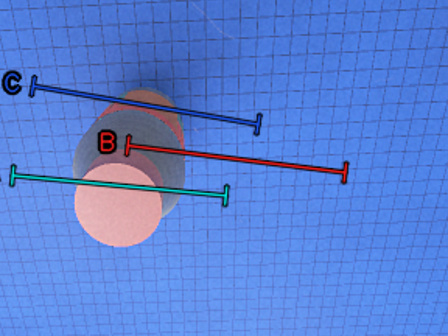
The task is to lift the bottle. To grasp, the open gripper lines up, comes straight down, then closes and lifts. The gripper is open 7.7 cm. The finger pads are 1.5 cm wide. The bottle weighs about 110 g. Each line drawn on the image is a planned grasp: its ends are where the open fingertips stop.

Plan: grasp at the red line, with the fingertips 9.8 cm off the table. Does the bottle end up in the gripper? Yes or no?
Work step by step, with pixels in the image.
Open fingertips: [127, 145] and [345, 172]
Way in: a finger hits the bottle at [92, 183].
Answer: No
